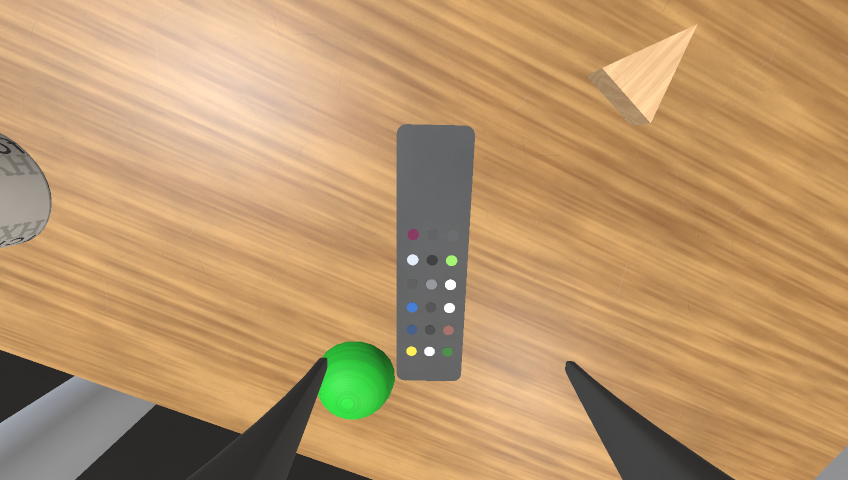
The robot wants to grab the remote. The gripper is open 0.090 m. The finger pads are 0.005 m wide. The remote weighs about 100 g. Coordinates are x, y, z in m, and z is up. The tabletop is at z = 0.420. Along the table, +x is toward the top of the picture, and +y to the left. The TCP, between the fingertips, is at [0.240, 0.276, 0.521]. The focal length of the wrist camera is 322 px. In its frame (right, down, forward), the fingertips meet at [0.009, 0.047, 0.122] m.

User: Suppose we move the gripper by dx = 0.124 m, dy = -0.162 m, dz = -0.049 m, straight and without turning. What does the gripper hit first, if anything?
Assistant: Nothing

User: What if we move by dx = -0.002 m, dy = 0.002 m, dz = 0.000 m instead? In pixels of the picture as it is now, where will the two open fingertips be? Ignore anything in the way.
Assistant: [322, 366] and [559, 369]

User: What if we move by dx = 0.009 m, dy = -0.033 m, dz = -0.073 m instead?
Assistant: [418, 272] and [570, 274]

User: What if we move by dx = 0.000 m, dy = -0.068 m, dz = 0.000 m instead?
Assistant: [508, 362] and [745, 365]
